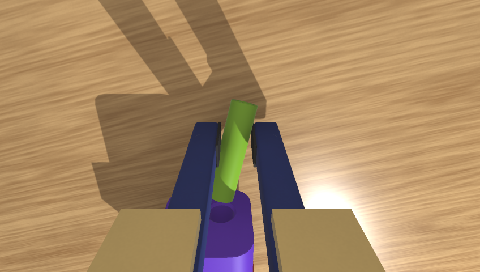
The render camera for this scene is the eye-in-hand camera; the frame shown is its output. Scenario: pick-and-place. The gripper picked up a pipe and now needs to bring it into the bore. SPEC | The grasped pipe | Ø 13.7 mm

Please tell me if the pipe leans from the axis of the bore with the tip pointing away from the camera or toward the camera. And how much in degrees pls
toward, 15.2°
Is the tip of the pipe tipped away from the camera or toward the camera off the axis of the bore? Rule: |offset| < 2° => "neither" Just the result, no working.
toward
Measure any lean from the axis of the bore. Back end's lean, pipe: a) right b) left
a
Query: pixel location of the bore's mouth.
(221, 211)
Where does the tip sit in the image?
(220, 196)
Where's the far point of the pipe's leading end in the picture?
(219, 191)
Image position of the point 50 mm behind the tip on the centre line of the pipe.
(243, 105)
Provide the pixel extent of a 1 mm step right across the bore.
1.8
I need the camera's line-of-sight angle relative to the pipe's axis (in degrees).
66.7°
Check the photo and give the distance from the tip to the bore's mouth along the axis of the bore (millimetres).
10.7 mm
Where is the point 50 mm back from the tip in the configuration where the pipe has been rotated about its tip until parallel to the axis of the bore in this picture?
(218, 108)
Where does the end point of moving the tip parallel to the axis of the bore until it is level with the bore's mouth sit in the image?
(221, 211)
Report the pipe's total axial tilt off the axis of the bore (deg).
21.3°
